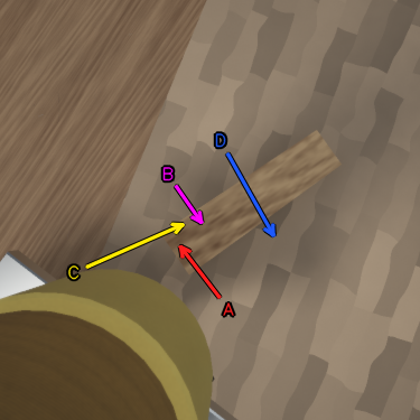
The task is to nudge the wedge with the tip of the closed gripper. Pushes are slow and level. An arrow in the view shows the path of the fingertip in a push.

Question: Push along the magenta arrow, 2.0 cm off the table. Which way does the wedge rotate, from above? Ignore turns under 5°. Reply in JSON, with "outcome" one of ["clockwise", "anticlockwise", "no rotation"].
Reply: {"outcome": "anticlockwise"}

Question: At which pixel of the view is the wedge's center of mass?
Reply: (236, 211)

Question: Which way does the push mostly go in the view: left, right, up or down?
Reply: down

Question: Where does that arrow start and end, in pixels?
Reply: From (176, 186) to (201, 222)
